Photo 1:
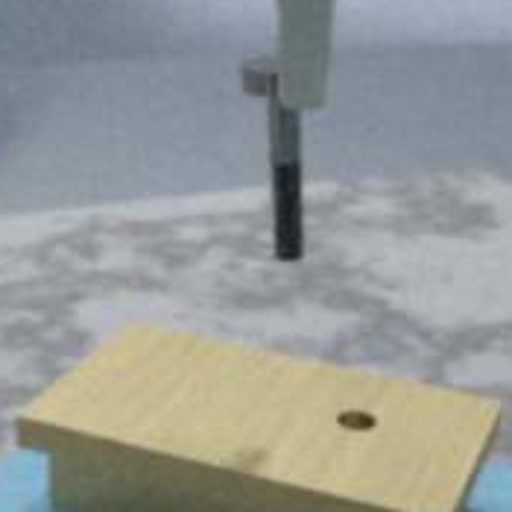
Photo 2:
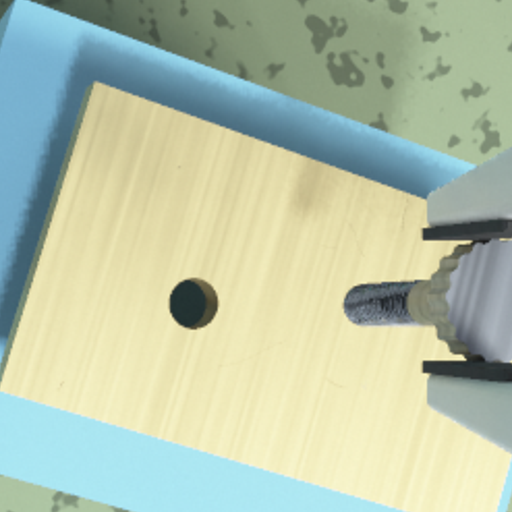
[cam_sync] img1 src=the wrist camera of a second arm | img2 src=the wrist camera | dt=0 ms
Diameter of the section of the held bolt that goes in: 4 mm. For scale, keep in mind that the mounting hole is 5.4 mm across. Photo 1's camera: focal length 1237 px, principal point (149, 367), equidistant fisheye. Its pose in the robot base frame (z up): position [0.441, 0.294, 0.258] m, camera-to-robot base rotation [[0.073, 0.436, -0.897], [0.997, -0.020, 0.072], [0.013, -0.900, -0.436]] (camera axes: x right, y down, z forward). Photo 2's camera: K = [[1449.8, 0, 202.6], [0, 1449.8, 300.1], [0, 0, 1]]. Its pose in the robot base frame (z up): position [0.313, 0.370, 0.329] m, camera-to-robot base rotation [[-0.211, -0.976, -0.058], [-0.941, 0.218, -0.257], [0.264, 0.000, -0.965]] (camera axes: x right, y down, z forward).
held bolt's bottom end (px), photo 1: (288, 257)
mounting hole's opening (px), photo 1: (356, 420)
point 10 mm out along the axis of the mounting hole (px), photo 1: (363, 350)
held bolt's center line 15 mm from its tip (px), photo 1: (285, 139)
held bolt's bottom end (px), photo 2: (361, 305)
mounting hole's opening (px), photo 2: (193, 303)
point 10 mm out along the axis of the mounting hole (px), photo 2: (220, 303)
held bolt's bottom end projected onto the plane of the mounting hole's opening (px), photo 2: (286, 304)
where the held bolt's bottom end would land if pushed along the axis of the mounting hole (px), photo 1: (278, 414)
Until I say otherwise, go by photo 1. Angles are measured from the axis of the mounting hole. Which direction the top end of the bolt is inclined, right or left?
It is inclined to the left.
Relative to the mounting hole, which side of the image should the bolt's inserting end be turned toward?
Left
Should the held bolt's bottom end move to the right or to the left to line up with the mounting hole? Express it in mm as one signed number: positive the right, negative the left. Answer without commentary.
10.2
